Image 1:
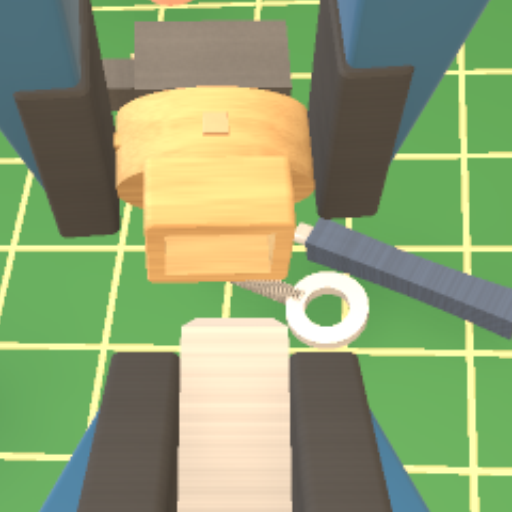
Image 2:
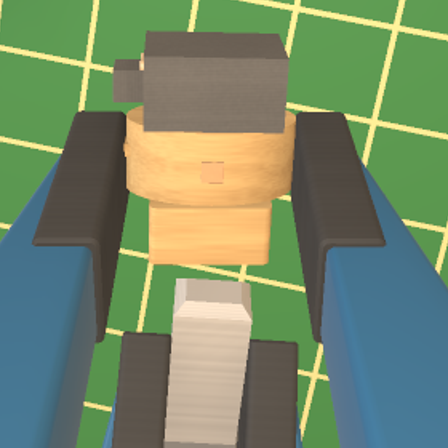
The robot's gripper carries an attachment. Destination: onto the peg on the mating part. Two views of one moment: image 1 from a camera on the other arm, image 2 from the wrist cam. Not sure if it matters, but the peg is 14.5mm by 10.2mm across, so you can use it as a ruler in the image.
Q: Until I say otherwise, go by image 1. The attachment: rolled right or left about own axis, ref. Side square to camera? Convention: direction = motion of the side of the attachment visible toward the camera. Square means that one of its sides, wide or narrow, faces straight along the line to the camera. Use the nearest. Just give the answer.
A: Right
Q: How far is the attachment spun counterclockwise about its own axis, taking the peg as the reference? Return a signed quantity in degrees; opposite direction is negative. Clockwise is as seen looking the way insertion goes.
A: 2
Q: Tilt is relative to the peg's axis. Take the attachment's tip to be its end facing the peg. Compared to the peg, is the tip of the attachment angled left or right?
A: Right.
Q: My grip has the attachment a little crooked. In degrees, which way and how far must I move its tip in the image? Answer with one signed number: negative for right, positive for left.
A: 3°
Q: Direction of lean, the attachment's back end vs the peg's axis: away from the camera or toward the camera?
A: Away
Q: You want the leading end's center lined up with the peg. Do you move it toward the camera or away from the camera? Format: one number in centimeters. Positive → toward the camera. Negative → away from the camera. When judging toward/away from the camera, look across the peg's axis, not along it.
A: 0.1
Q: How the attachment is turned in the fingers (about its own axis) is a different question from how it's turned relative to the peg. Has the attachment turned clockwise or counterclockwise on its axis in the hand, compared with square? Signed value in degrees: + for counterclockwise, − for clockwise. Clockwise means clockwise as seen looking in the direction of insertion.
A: 3
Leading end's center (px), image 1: (219, 255)
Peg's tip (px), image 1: (234, 325)
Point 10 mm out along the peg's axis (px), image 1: (234, 259)
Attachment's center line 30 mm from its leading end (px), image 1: (211, 89)
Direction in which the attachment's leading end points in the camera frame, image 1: [0.05, 0.88, -0.47]
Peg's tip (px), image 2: (214, 291)
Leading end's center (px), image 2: (206, 239)
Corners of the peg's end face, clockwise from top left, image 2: (186, 278), (241, 281), (242, 304), (185, 300)
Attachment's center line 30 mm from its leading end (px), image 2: (213, 87)
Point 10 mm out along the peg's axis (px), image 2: (218, 248)
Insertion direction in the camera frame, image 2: [-0.09, 0.91, 0.41]
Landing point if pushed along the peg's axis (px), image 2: (202, 287)
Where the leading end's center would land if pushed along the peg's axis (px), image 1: (218, 327)
